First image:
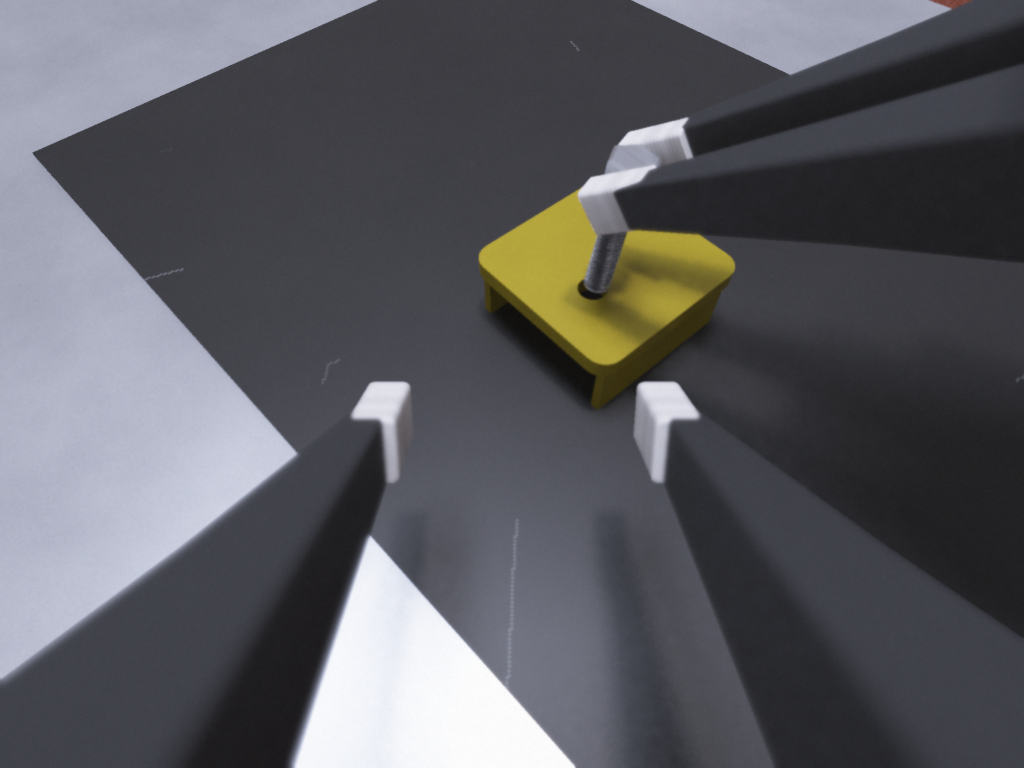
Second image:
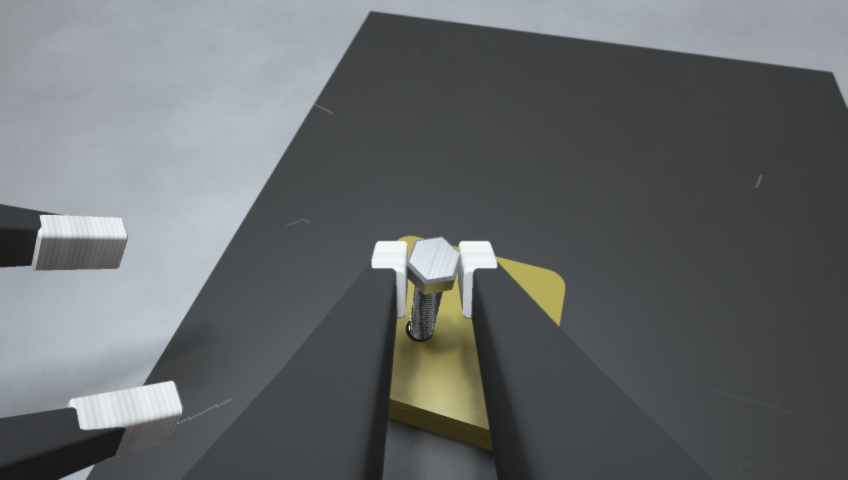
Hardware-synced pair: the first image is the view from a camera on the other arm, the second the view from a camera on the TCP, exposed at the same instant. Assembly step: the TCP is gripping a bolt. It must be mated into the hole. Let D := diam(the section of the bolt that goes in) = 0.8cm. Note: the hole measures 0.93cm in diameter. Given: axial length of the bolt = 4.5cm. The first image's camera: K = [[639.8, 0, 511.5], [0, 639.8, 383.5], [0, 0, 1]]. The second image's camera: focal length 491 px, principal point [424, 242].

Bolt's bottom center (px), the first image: [596, 284]
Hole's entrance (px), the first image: [592, 288]
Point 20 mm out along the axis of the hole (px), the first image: [599, 240]
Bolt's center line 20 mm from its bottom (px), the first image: [612, 234]
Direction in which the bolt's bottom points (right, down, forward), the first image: [-0.11, 0.57, 0.82]
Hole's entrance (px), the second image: [419, 328]
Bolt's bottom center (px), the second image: [421, 328]
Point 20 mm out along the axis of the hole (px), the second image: [419, 297]
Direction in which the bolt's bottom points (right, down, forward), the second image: [-0.08, 0.53, 0.84]
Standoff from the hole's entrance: 2 mm
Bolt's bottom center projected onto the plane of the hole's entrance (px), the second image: [421, 331]
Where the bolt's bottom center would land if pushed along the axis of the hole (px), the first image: [595, 288]
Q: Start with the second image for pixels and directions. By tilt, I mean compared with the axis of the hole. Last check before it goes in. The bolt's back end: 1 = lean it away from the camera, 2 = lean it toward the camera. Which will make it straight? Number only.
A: 1
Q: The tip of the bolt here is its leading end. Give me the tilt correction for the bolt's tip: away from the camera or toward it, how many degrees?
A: Toward the camera, 4.6°
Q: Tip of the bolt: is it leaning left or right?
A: Left.
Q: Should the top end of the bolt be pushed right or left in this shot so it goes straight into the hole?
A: Left.
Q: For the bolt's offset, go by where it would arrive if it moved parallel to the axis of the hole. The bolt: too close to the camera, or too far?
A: Too close
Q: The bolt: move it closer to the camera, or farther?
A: Farther
